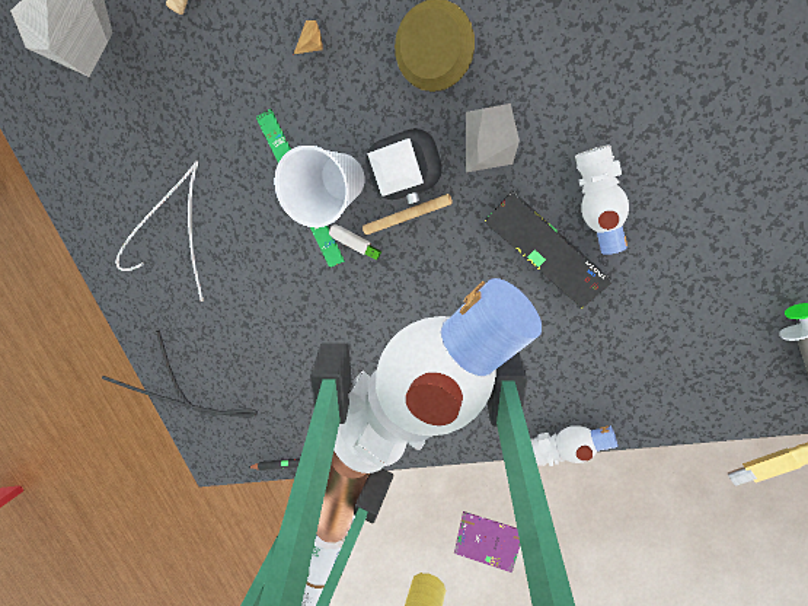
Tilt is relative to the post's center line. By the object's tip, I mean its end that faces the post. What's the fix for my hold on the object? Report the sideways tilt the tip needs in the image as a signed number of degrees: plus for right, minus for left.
20°
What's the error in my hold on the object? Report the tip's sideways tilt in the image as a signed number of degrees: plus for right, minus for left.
-20°
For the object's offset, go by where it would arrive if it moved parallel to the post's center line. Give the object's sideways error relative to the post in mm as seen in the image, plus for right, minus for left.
+1 mm
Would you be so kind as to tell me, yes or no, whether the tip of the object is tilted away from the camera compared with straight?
Yes
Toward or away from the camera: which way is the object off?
Toward the camera
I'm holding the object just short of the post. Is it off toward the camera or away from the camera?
It's off toward the camera.
